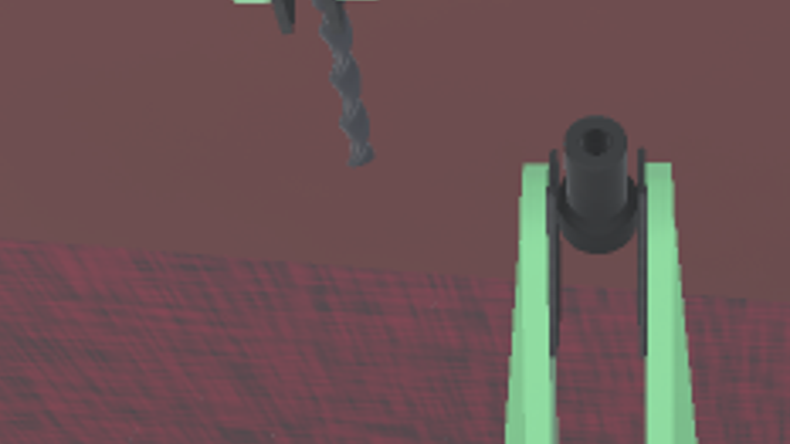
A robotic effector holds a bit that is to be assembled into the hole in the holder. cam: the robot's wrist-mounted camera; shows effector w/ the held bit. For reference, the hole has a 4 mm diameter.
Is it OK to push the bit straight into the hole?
Not yet. Swing the bit's rear end 3° nearer to the camera, pivoting on its leading end. Shift the bit 29 mm to the right and 13 mm further from the camera. Then guide it straight in.
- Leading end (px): [361, 159]
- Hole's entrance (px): [595, 141]
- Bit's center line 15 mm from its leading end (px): [346, 85]
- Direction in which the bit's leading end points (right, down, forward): [0.01, 0.48, 0.88]
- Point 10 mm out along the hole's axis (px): [594, 102]
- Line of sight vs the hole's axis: 29°
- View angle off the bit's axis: 33°

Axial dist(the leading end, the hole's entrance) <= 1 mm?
No
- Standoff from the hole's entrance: 27 mm
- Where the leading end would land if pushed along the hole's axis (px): [389, 260]
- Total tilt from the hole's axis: 4°
